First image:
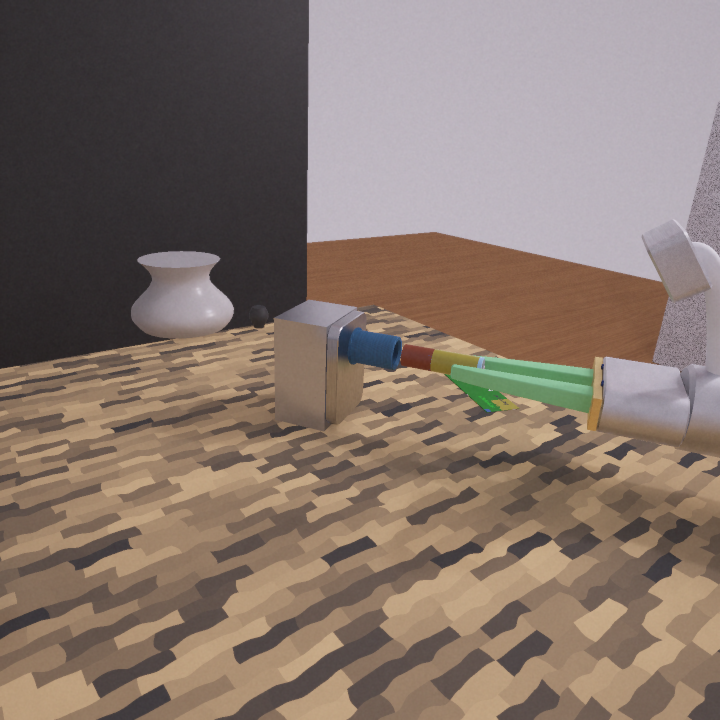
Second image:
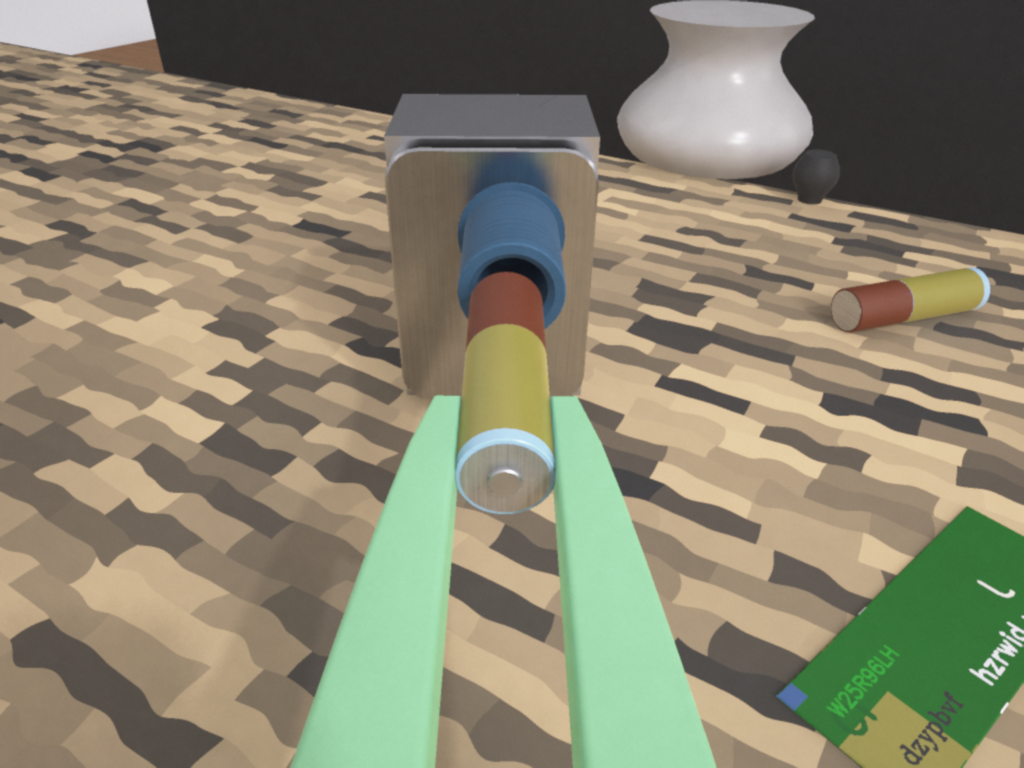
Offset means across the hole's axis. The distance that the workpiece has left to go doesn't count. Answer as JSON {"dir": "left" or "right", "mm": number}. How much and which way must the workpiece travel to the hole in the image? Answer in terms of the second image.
{"dir": "right", "mm": 1}
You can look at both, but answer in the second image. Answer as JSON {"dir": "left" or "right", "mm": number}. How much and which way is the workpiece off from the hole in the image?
{"dir": "left", "mm": 1}
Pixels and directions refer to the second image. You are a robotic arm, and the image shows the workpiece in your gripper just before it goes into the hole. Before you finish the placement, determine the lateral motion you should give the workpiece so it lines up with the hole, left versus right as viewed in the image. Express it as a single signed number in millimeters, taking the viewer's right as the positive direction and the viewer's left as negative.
+1 mm
